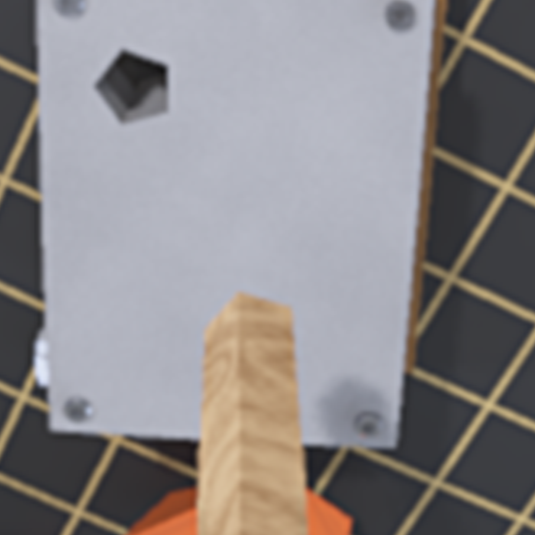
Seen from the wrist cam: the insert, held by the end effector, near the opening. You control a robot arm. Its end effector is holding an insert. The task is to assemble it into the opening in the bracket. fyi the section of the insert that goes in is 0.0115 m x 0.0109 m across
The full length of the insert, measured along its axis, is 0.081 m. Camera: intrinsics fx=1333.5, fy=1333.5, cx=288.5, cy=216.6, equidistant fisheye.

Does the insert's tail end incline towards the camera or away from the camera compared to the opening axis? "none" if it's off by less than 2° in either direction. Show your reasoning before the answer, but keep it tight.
If it were straight, the insert would be seen about 28° from end-on
It's seen about 32° from end-on
Its tail end leans 32 - 28 = 4° away from the camera, so its leading end points towards the camera
Answer: Away
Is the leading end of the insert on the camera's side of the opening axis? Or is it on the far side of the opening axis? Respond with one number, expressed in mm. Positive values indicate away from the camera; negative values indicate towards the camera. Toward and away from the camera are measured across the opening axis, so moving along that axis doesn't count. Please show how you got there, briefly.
Leading end at [252, 327], opening at [134, 87]
Gap along the axis ≈ 62.2 mm
Pushed straight in, it lands at [268, 158]
Its miss has a component of 36.3 px away from the camera
Scale that way ≈ 5.62 px/mm
Offset = 36.3 / 5.62 = 6.5 mm
Answer: 6.5
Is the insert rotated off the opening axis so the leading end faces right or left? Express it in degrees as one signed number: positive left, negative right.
4
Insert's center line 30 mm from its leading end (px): [255, 475]
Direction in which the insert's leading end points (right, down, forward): [-0.03, -0.46, 0.89]
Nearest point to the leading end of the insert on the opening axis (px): [71, 235]
